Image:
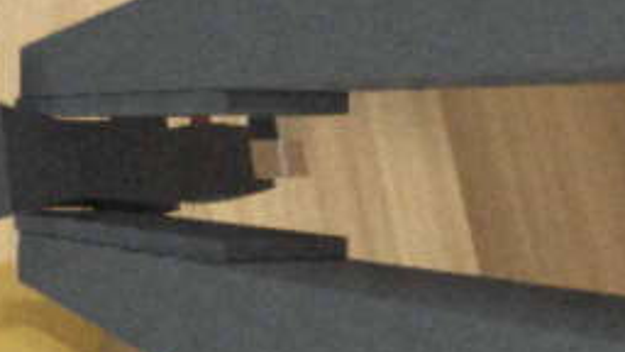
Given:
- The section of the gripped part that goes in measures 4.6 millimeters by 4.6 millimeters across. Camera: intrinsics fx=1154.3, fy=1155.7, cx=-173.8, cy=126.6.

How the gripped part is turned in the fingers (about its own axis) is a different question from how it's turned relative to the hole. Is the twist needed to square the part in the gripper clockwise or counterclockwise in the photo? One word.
clockwise
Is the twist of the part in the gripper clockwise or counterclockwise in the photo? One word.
counterclockwise
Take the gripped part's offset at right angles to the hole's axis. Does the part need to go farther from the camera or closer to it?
Farther from the camera, by 5.5 mm.
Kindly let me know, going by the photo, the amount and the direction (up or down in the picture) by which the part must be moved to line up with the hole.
Up, 3.7 mm
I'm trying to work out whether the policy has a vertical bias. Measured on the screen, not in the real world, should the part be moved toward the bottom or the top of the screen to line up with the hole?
Top
